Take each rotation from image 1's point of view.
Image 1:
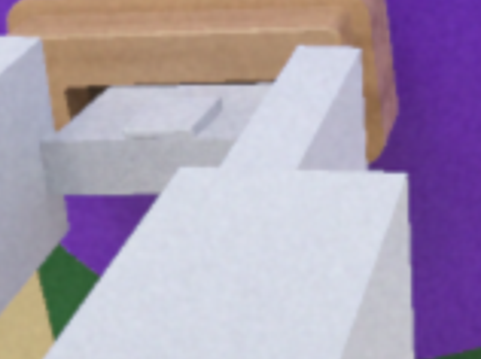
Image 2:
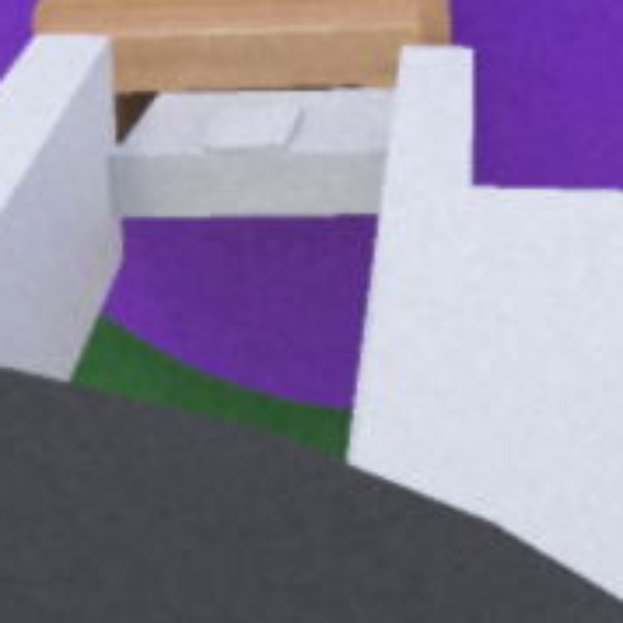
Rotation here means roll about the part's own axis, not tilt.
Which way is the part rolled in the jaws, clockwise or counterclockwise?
counterclockwise
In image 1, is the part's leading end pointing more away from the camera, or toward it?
away
